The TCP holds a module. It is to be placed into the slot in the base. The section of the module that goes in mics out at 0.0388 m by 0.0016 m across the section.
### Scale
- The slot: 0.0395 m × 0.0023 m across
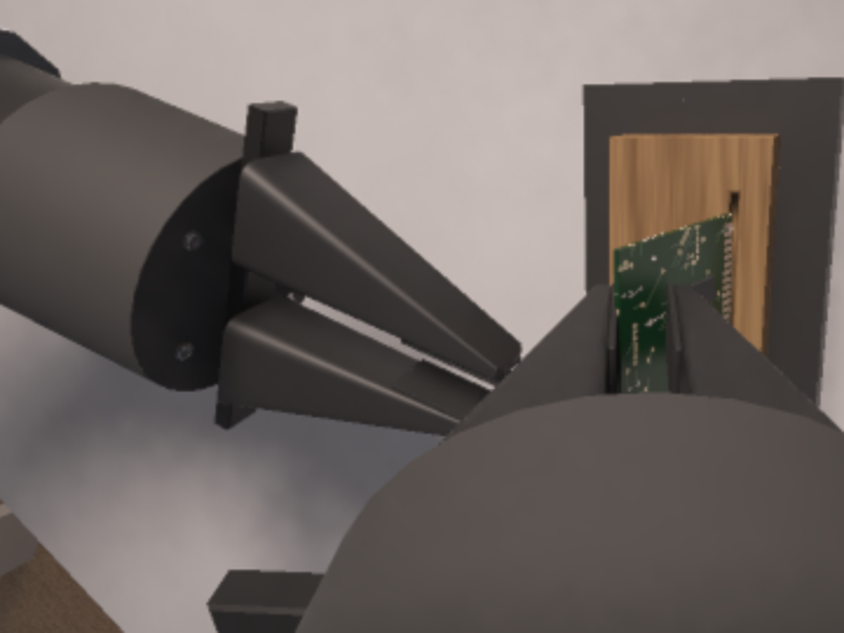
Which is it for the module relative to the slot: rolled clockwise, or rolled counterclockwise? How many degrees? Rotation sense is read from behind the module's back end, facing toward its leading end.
0°
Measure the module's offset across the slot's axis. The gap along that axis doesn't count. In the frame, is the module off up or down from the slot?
down
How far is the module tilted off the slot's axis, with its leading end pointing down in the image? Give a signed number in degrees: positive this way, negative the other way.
-2
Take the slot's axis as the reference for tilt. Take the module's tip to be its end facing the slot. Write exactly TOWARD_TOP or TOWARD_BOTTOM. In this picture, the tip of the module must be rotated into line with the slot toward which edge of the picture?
TOWARD_BOTTOM
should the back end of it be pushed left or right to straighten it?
right
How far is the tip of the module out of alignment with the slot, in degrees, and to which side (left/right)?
19 degrees, right
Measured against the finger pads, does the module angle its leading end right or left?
Right
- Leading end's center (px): (728, 286)
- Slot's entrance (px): (731, 269)
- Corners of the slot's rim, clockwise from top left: (729, 193), (739, 193), (732, 342), (723, 341)
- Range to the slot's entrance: 17.9 cm
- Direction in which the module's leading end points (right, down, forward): [0.66, -0.24, 0.71]
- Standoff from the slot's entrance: 1.0 mm
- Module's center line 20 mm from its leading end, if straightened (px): (713, 307)
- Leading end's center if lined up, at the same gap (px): (730, 270)
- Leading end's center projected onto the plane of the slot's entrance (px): (728, 285)
